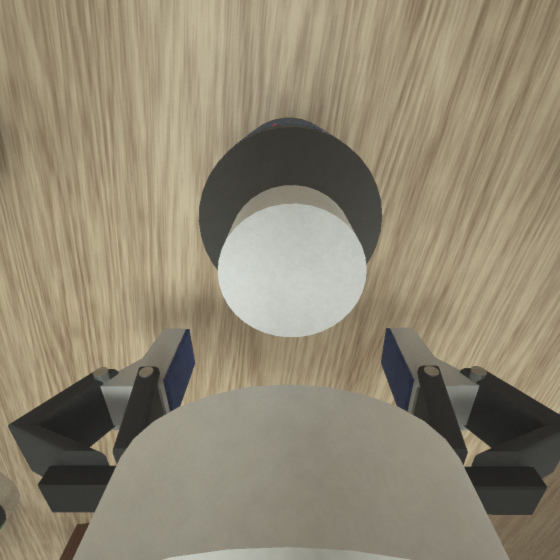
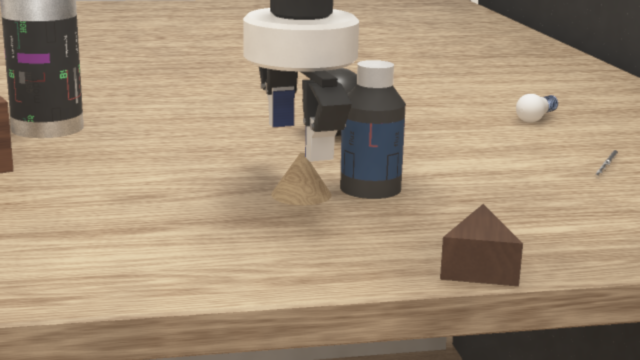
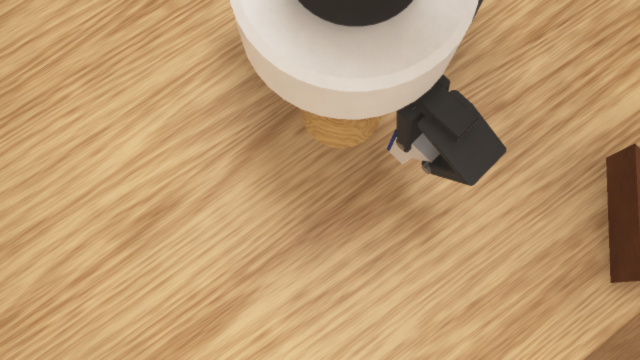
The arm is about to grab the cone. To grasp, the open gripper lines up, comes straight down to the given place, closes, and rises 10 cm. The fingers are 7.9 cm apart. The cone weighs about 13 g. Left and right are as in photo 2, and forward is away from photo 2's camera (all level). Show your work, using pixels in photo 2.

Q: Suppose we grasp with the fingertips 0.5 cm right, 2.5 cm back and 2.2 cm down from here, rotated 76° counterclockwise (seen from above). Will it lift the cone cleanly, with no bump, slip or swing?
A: Open fingertips: [252, 178] and [358, 177]
Their height above the table: 2.3 cm
Way in: clear.
Between the pads: nothing. They close 0.9 cm to the side of it.
Answer: No.
